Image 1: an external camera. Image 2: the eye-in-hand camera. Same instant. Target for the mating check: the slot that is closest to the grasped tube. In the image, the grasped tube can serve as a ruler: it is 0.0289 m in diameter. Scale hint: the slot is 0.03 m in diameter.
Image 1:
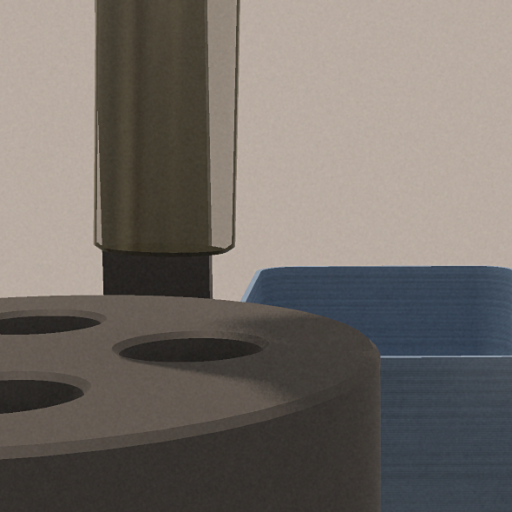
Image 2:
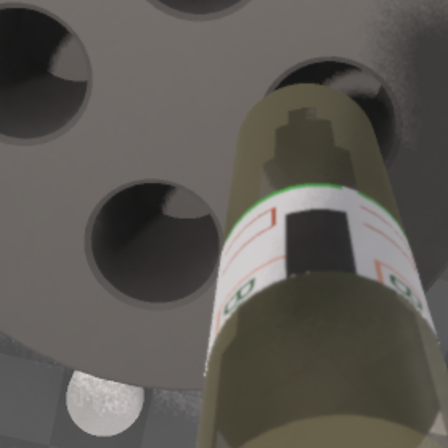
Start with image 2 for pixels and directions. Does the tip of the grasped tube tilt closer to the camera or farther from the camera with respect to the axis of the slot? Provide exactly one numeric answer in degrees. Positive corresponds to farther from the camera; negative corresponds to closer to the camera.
0
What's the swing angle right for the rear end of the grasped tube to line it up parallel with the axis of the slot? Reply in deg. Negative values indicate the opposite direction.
-2
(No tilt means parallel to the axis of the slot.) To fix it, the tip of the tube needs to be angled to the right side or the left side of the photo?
It needs to be angled to the right side.
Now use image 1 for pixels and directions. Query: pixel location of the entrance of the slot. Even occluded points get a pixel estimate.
(191, 345)
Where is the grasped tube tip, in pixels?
(164, 249)
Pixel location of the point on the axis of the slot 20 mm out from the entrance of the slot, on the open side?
(189, 250)
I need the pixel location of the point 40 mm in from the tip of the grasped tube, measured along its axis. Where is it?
(167, 53)
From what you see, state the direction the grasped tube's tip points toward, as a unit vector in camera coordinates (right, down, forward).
[-0.03, 0.99, 0.12]
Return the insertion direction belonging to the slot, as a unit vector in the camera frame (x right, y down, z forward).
[0.00, 0.99, 0.13]
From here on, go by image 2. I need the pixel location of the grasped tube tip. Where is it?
(306, 150)
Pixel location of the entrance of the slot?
(329, 128)
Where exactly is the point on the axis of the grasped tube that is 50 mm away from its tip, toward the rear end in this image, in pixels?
(313, 239)
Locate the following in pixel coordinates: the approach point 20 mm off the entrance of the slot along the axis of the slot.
(330, 154)
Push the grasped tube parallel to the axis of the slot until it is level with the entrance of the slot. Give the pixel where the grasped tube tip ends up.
(307, 124)
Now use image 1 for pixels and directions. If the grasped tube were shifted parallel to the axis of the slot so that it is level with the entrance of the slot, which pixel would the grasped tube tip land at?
(167, 346)
